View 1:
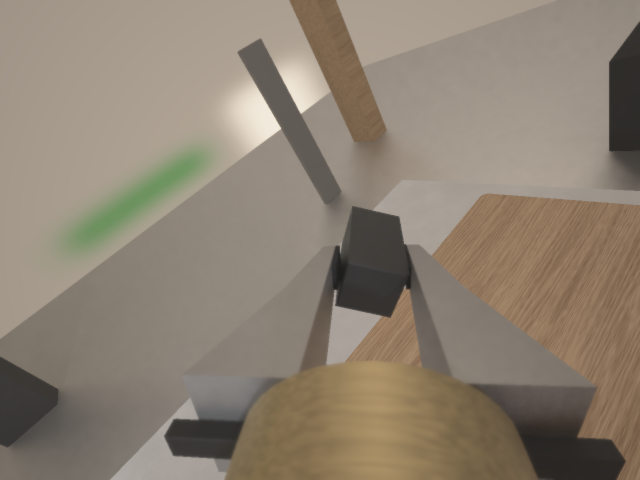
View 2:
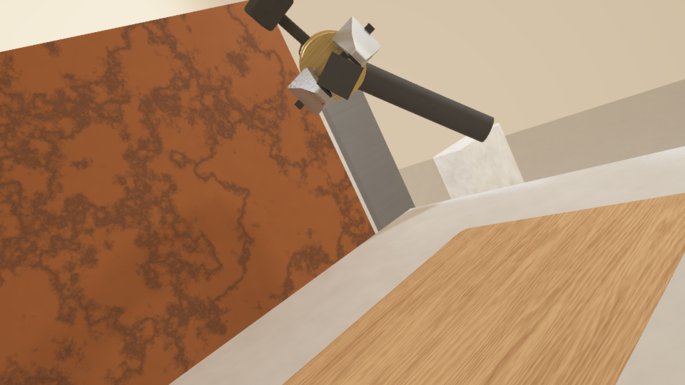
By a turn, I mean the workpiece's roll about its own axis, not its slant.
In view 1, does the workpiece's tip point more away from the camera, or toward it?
away
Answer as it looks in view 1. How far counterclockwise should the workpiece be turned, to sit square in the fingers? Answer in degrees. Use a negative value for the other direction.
17
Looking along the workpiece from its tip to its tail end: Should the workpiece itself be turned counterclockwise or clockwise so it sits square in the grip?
clockwise
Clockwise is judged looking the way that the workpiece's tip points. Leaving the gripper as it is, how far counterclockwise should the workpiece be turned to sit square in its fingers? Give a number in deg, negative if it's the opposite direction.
17
